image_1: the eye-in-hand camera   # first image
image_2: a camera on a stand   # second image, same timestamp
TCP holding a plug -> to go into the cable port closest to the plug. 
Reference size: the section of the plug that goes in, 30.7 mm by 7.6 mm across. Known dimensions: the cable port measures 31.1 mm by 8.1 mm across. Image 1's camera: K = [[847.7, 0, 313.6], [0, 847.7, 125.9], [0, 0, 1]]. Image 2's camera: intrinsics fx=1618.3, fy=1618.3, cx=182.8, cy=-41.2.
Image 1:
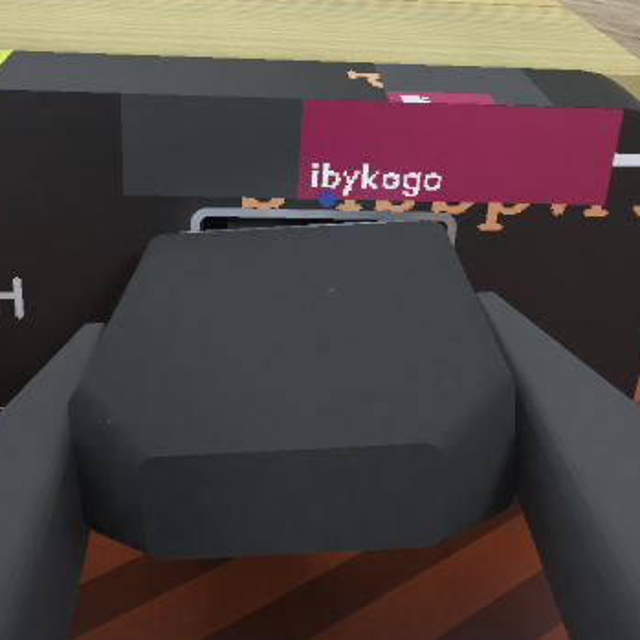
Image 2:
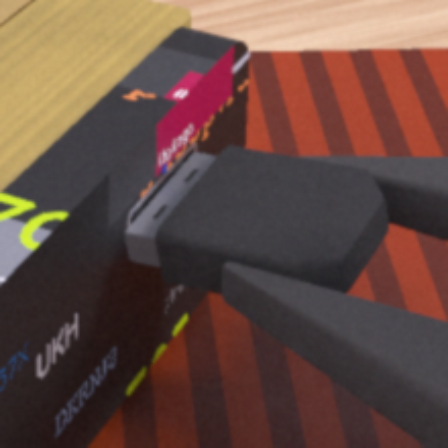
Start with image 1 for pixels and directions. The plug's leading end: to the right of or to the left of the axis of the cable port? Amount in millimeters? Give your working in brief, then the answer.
Tip at (300, 253), cable port at (323, 246)
Gap along the axis ≈ 1.4 mm
Pushed straight in, it lands at (299, 247)
Its miss has a component of 23.8 px left
Scale that way ≈ 7.9 px/mm
Offset = 23.8 / 7.9 = 3.0 mm
=> left, 3.0 mm
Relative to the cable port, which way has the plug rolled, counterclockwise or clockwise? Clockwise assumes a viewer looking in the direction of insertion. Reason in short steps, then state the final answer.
Across its tip, its midline runs from (178, 260) to (423, 247)
Matched to the cable port, that would run from (177, 248) to (422, 259)
So it's rolled about 6° counterclockwise
=> counterclockwise
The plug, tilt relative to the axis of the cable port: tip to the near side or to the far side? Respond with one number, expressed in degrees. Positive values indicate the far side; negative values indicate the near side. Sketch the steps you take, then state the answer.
Tip at (300, 253)
30 mm back along its center line: (296, 376)
If it were straight, that would be at (316, 419)
The difference has a component of 41.7 px to the near side
At about 8.86 px/mm, that's 41.7 / 8.86 = 4.7 mm
Its tail end leans asin(4.7 / 30) = 9° that way, so its tip points to the far side
=> 9
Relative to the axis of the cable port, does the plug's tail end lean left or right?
left
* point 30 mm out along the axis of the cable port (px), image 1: (347, 406)
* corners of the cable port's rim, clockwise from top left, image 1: (200, 215), (448, 220), (441, 275), (199, 272)
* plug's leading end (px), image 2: (162, 204)
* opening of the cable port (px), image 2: (163, 195)
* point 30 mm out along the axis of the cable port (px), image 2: (292, 232)
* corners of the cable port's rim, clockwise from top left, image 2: (194, 145), (193, 176), (129, 248), (129, 216)
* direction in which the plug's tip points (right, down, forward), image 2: [-0.86, -0.09, 0.50]
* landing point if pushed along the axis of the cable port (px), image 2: (156, 203)
